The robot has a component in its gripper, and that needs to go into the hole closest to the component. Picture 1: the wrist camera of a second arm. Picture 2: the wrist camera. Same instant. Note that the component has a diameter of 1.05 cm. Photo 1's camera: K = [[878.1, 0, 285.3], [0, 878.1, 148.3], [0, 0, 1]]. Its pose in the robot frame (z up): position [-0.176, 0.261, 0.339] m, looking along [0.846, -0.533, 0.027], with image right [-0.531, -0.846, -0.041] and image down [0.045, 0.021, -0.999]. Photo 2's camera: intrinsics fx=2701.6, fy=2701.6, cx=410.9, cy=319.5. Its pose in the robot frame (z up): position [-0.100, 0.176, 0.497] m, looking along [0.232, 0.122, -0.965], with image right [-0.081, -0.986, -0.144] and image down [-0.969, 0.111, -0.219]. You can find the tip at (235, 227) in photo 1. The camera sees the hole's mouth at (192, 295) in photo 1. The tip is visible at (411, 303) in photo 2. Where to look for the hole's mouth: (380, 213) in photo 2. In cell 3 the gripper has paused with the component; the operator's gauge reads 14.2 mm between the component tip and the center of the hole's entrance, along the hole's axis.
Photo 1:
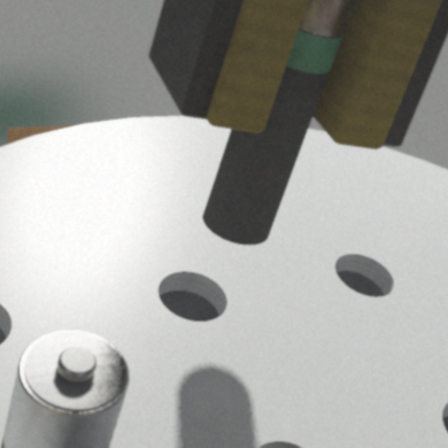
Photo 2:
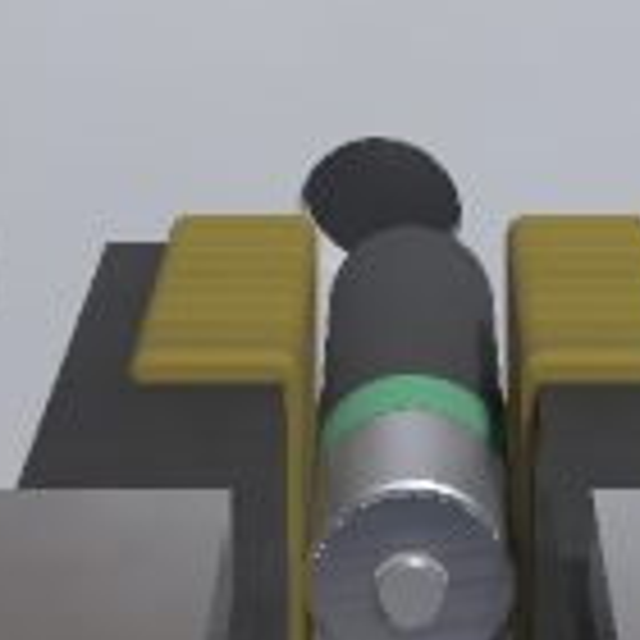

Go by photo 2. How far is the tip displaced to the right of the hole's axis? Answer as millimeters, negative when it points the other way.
+3.0
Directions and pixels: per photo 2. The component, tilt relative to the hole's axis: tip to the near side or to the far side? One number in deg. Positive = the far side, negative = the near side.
+8
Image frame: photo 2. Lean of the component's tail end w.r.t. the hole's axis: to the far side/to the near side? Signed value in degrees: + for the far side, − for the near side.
-8
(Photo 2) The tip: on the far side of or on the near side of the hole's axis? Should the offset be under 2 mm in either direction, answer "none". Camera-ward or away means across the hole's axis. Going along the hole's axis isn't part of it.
none
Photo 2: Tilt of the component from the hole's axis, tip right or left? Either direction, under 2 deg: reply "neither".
Left
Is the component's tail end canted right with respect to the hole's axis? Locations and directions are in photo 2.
Yes
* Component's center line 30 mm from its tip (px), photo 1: (298, 46)
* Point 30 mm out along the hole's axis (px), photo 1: (245, 141)
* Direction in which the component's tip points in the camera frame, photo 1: [-0.31, 0.87, 0.38]
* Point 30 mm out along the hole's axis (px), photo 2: (343, 416)
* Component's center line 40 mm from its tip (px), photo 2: (411, 552)
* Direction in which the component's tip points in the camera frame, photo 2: [0.00, -0.32, 0.95]
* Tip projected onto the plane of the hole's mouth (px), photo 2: (424, 214)
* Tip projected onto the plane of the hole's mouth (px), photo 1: (210, 295)
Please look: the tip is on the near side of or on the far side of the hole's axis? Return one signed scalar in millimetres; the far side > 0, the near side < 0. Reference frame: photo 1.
+1.4
